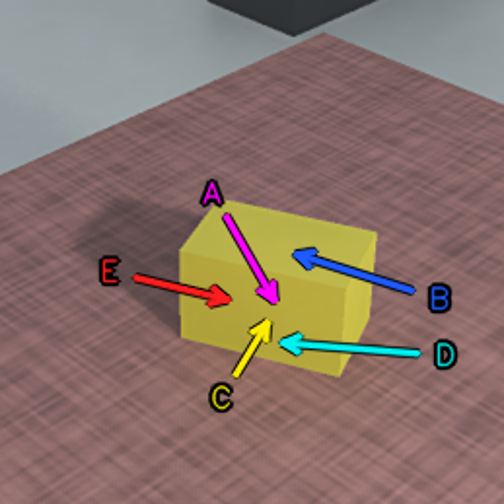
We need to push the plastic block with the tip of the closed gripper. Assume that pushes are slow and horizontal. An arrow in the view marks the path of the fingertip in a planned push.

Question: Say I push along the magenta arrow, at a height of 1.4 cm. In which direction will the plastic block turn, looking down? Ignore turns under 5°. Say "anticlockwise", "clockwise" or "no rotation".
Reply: anticlockwise
